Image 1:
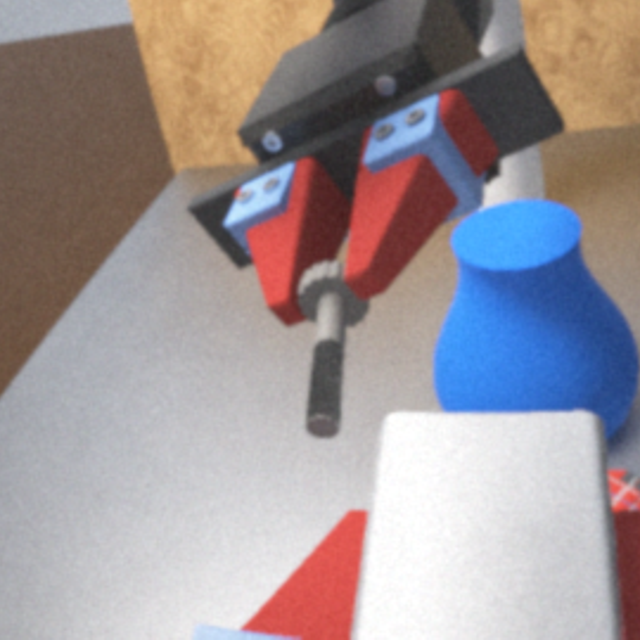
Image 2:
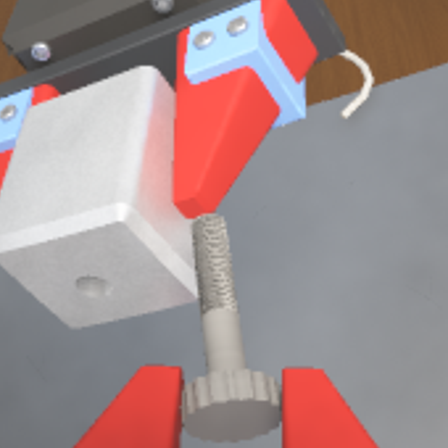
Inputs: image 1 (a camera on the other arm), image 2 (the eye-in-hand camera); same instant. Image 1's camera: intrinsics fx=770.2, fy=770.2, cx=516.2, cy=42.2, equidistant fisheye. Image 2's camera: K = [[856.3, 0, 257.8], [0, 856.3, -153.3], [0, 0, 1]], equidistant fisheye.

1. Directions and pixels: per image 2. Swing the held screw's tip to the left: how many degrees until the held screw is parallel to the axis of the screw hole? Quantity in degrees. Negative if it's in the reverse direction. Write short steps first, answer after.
Tip at (208, 224)
30 mm back along its center line: (227, 375)
If it were straight, that would be at (197, 376)
The difference has a component of 29.9 px to the right
At about 6.94 px/mm, that's 29.9 / 6.94 = 4.3 mm
Its tail end leans asin(4.3 / 30) = 8° that way, so its tip points to the left
Answer: -8
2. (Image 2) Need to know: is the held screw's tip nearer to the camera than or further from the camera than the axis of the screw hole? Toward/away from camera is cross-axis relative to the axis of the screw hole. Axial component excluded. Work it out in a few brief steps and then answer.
Image 2: tip at (208, 224), screw hole at (92, 286)
Image 1: tip at (322, 428), screw hole at (505, 465)
Let g be the gap along the axis, d the offset away from image 2's camera, and s the offset to the right in image 2
s ≈ 18.7 mm
In image 2 it looks -14.2 mm out along the axis: 0.83 g + 0.56 d - 0.04 s = -14.2
In image 1 it looks 4.7 mm out along the axis: 0.83 g - 0.43 d - 0.35 s = 4.7
Solving: g = 0.6 mm, d = -24.9 mm
Answer: nearer
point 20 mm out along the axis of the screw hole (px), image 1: (506, 378)
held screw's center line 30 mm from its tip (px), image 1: (332, 314)
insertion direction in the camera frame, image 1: [0.00, 0.42, -0.91]
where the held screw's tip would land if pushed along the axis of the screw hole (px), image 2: (208, 222)
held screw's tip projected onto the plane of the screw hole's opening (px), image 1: (321, 431)
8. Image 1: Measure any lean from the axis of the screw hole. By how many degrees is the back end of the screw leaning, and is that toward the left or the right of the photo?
7°, toward the left.
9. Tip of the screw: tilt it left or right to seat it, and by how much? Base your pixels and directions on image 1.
Left by 7°
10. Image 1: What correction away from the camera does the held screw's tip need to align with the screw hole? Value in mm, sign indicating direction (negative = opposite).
3.4
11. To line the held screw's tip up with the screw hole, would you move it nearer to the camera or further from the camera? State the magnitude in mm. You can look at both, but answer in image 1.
further, 3.4 mm
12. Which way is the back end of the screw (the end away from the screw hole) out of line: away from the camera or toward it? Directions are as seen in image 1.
Away from the camera
